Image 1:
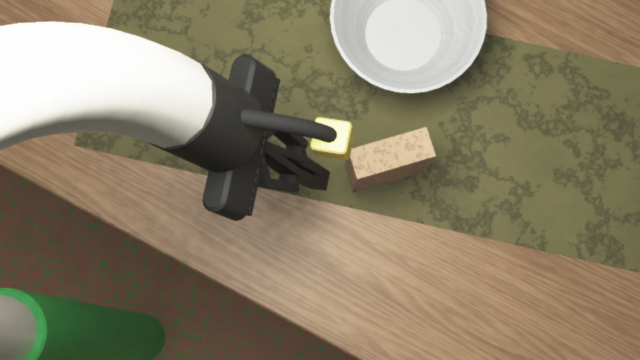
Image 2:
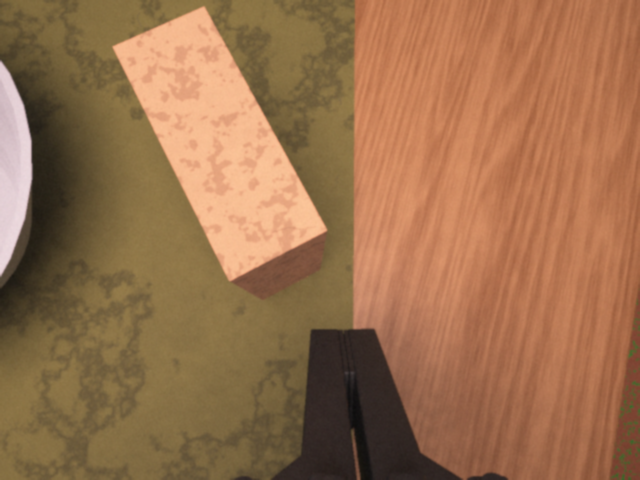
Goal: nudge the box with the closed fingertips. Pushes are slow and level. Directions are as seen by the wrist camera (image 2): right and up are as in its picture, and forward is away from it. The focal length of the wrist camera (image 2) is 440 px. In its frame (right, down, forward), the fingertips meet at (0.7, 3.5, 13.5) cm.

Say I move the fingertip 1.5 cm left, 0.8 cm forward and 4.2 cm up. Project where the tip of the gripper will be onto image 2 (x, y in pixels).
(296, 217)

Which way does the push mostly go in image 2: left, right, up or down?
up

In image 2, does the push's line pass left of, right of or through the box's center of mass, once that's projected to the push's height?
Right of it

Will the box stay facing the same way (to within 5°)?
No
